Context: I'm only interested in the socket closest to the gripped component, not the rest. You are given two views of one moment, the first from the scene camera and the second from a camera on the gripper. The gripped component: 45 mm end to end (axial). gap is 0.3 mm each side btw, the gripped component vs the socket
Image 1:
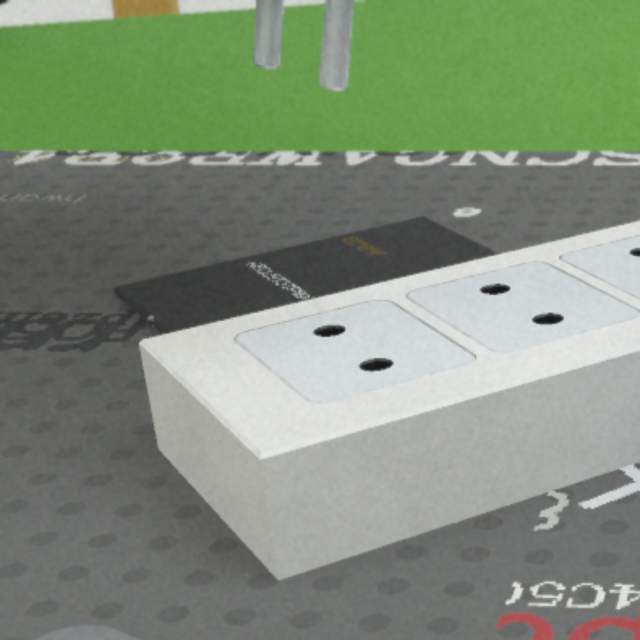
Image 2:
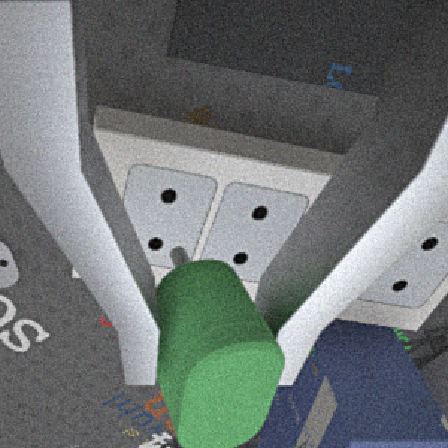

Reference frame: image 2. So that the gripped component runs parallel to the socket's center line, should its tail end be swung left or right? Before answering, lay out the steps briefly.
Tip at x=174, y=280
30 mm back along its center line: x=208, y=357
If it were straight, that would be at x=183, y=355
The difference has a component of 24.1 px right
At about 4.23 px/mm, that's 24.1 / 4.23 = 5.7 mm
Its tail end leans asin(5.7 / 30) = 11° that way, so its tip points left
Answer: Left
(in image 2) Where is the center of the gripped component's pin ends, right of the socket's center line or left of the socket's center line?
Right
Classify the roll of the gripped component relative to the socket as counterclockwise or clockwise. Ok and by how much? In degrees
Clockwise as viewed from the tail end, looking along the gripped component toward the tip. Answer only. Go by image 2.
Counterclockwise, 11°
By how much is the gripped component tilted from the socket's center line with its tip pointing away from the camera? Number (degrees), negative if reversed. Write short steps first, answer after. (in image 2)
Tip at x=174, y=280
30 mm back along its center line: x=208, y=357
If it were straight, that would be at x=183, y=355
The difference has a component of 6.8 px farther from the camera
At about 2.97 px/mm, that's 6.8 / 2.97 = 2.3 mm
Its tail end leans asin(2.3 / 30) = 4° that way, so its tip points closer to the camera
Answer: -4
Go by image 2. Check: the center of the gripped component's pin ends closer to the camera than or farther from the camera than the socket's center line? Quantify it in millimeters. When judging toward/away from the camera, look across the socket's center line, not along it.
Closer, 6.4 mm
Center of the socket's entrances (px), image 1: x=352, y=347
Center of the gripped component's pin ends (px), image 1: x=298, y=77
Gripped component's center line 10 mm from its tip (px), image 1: x=303, y=13
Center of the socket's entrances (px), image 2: x=161, y=221
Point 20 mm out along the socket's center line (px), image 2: x=165, y=252
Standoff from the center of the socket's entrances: 44.6 mm
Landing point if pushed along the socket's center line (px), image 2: x=163, y=204
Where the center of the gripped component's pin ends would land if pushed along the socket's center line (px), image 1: x=331, y=337
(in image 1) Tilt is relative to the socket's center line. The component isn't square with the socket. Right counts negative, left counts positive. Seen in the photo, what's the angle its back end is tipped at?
-11°
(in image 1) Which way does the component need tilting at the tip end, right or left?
Right
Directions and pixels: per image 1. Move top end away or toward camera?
toward
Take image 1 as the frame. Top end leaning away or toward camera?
away
